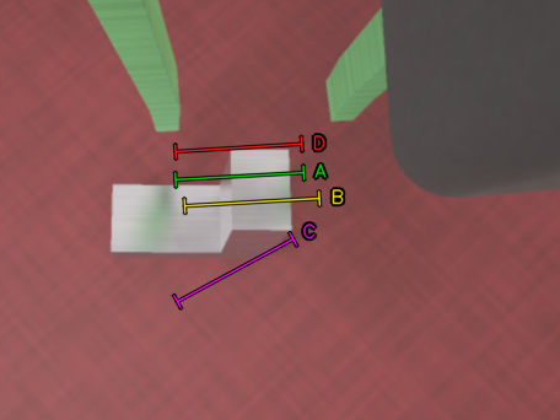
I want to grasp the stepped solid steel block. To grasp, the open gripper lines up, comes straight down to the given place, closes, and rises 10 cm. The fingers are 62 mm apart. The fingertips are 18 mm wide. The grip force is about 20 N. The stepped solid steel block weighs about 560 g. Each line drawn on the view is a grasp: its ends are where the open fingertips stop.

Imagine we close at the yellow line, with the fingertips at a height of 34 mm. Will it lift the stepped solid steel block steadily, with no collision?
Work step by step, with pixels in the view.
Open fingertips: (184, 205) and (319, 198)
Way in: clear.
The fingers overlap it by 21 mm from their tips.
Width at the pads: 25 mm
Once gripped, the pads press on it head-on.
Weight: about 560 g
Center of mass: (218, 214), 14 mm horizontally from the middle of where it's gripped
The pads can hold that.
Answer: Yes.
